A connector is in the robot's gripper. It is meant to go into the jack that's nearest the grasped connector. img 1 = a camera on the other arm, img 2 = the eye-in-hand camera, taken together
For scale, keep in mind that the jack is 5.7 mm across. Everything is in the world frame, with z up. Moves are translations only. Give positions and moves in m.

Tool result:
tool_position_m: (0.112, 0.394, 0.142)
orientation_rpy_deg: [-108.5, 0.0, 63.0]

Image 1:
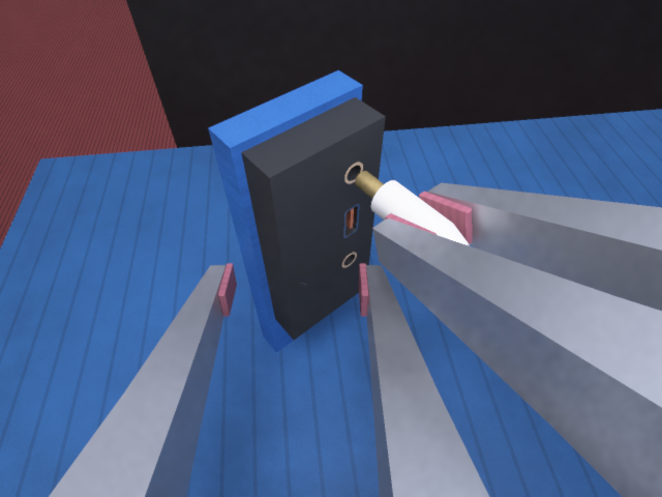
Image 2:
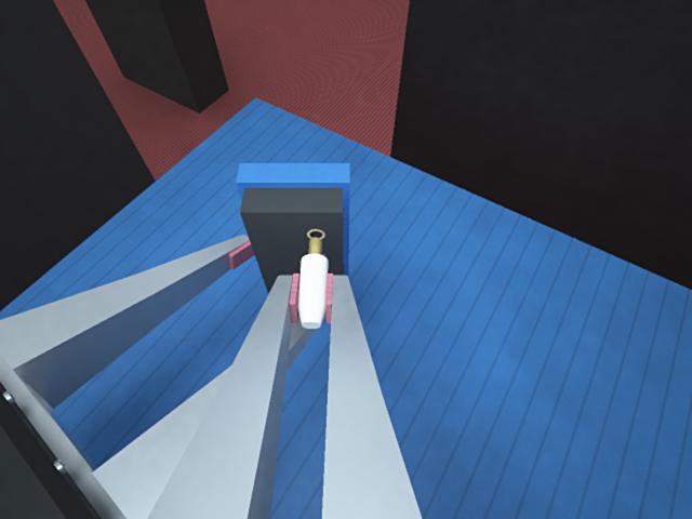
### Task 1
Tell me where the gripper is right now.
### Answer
(0.112, 0.394, 0.142)

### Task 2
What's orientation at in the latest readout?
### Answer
[-108.5, 0.0, 63.0]

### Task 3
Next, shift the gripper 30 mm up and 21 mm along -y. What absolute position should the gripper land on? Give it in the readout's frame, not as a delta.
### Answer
(0.112, 0.373, 0.172)
